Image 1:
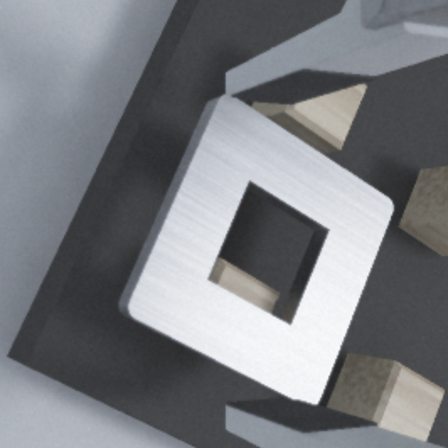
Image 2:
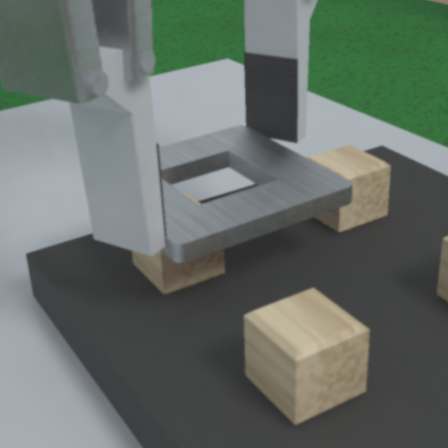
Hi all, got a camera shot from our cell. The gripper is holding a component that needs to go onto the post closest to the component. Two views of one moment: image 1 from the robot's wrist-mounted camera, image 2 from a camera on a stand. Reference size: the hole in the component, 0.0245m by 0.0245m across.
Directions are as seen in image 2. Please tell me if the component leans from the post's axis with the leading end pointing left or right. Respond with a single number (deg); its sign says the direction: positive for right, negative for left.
0
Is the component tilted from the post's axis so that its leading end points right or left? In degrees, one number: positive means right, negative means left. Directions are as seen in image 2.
0
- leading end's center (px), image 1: (255, 253)
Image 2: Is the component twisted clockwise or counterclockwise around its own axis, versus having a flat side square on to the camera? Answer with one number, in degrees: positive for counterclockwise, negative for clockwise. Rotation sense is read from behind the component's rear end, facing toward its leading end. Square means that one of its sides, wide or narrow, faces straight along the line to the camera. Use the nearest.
31
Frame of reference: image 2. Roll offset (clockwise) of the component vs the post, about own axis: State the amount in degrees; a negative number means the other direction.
-1
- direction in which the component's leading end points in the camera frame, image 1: [-0.33, 0.00, 0.95]
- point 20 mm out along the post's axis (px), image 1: (296, 319)
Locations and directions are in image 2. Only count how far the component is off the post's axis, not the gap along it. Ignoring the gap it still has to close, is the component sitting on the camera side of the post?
No
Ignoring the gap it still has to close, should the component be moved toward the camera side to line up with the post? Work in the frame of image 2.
Yes
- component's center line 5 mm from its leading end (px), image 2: (214, 177)
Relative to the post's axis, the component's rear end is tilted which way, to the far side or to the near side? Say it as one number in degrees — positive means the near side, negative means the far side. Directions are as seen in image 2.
0
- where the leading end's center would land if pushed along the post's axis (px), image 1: (255, 253)
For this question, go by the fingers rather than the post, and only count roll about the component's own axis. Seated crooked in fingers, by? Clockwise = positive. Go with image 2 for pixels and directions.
+26°
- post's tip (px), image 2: (174, 211)
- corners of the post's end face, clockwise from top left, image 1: (225, 265), (277, 296), (251, 357), (198, 328)
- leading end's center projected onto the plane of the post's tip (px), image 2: (215, 194)
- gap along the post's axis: 0 mm
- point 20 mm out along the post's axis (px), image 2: (169, 141)
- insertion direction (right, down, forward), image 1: [-0.33, 0.01, 0.94]
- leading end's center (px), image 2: (215, 193)
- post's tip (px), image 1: (238, 312)
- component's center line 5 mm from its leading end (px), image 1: (269, 253)
